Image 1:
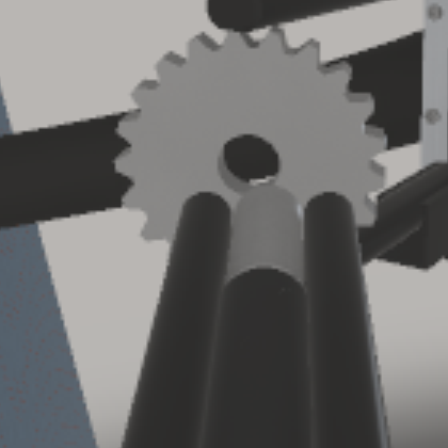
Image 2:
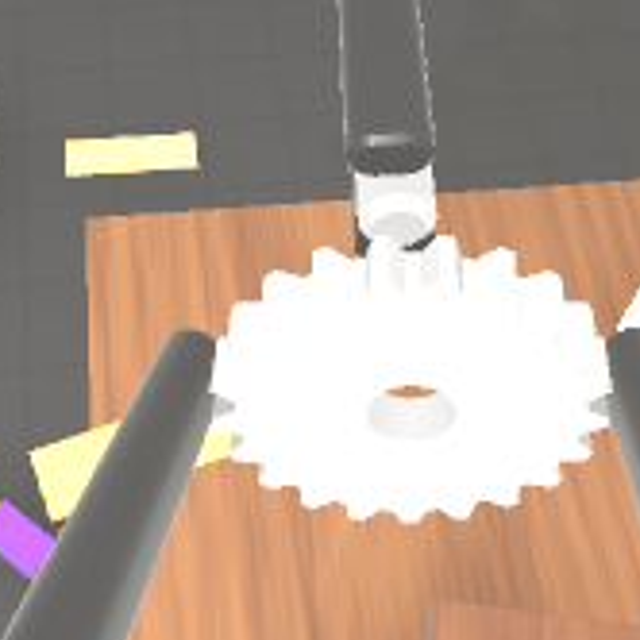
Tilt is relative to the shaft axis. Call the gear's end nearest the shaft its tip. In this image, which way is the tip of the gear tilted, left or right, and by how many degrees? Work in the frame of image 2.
Right, 3 degrees
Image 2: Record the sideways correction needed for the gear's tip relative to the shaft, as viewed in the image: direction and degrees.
Left, 3°
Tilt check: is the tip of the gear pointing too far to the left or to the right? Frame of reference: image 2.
right
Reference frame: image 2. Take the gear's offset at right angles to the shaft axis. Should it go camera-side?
Yes.
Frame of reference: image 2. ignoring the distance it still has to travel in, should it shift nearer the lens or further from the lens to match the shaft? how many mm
nearer the lens, 4.6 mm
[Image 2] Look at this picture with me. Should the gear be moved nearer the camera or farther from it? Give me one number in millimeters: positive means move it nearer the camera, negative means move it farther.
+4.6 mm
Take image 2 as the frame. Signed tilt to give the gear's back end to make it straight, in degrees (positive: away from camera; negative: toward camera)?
+5°
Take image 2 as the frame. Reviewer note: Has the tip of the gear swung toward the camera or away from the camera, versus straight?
The tip has swung 5° away from the camera.
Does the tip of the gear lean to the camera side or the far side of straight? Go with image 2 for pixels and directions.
It leans to the far side, by 5°.
